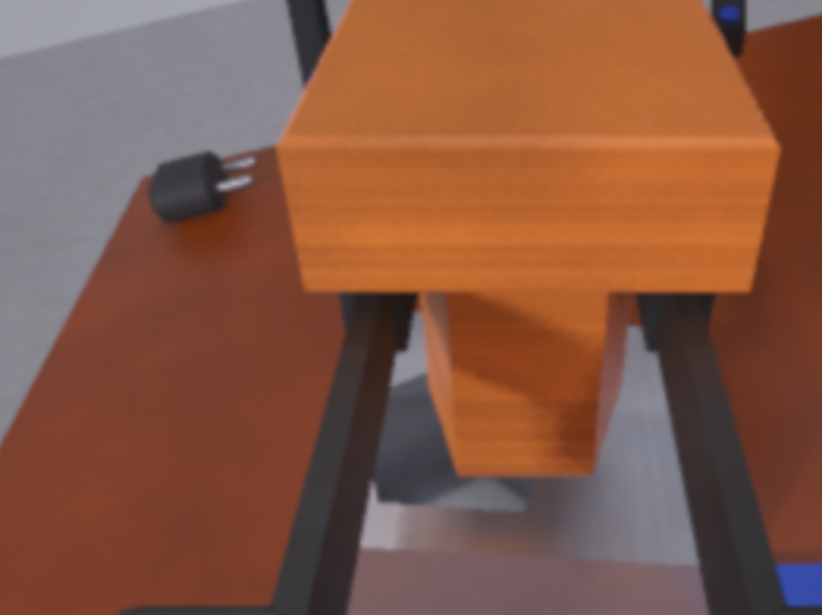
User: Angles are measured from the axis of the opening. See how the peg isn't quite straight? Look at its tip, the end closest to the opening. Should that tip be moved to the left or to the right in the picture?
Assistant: Left
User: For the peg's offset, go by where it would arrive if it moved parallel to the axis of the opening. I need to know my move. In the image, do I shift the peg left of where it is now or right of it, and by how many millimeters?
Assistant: Left of it, 13 mm
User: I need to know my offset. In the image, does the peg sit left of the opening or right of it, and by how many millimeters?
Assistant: Right of it, 13 mm
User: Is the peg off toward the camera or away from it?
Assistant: toward
